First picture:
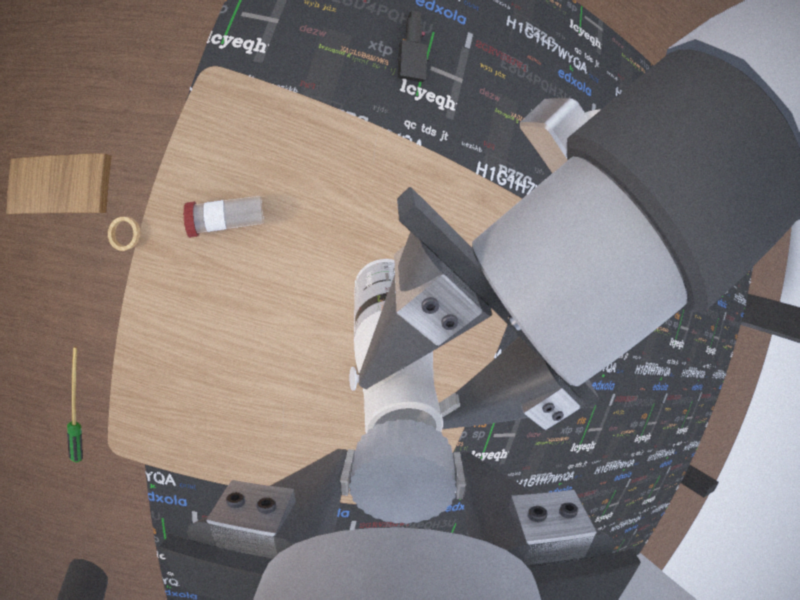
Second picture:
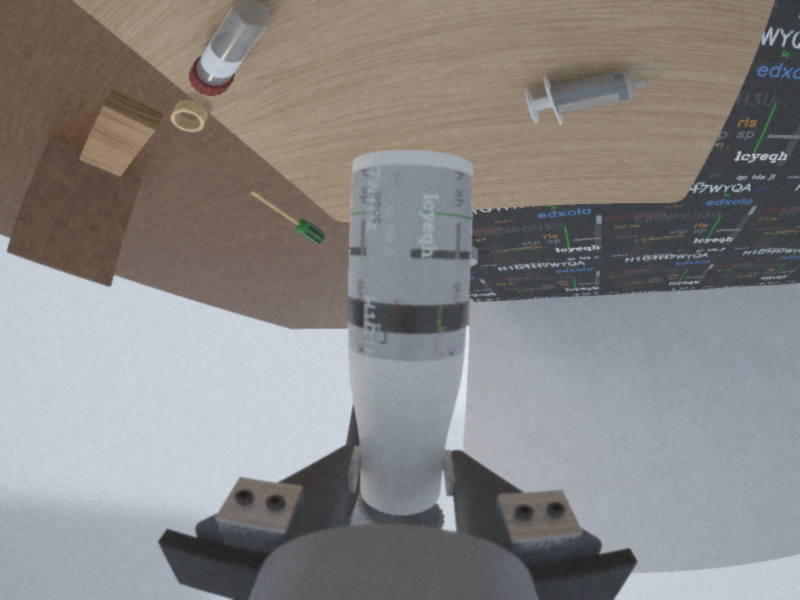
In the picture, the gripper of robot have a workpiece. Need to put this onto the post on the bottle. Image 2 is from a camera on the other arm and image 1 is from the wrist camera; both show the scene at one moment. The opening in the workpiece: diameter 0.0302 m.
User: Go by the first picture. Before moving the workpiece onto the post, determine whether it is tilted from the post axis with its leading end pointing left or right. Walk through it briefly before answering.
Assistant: Leading end at [403, 457]
10 mm back along its center line: [403, 477]
If it were straight, that would be at [406, 480]
The difference has a component of 3.3 px left
At about 3.0 px/mm, that's 3.3 / 3.0 = 1.1 mm
Its back end leans asin(1.1 / 10) = 6° that way, so its leading end points right
Answer: Right
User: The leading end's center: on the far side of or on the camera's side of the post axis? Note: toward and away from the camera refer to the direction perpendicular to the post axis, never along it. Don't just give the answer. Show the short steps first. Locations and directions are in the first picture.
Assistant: The first picture: leading end at [403, 457], post at [404, 429]
The second picture: leading end at [401, 508], post at [400, 491]
Let g be the gap along the axis, d the offset away from the first picture's camera, and s the offset to the right in the first picture
s ≈ -1.7 mm
In the first picture it looks 9.7 mm out along the axis: 0.77 g + 0.64 d = 9.7
In the second picture it looks 6.9 mm out along the axis: 0.8 g - 0.38 d + 0.46 s = 6.9
Solving: g = 10.7 mm, d = 2.3 mm
Answer: Far side
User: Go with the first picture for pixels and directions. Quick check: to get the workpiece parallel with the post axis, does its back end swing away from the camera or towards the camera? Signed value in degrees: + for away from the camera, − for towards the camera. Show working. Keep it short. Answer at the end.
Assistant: Leading end at [403, 457]
10 mm back along its center line: [403, 477]
If it were straight, that would be at [406, 480]
The difference has a component of 3.0 px towards the camera
At about 1.57 px/mm, that's 3.0 / 1.57 = 1.9 mm
Its back end leans asin(1.9 / 10) = 11° that way, so its leading end points away from the camera
Answer: 11
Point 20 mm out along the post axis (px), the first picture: [411, 474]
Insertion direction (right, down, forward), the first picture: [-0.10, -0.50, 0.86]
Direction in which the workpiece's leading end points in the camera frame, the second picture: [0.25, -0.96, -0.10]
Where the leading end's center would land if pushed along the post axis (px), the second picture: [402, 487]
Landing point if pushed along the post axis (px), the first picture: [400, 434]
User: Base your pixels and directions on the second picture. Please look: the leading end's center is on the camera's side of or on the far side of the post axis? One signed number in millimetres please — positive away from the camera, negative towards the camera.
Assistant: 2.8
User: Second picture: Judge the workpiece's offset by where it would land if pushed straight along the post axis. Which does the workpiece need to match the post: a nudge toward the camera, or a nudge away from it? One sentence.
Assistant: It needs a nudge toward the camera.
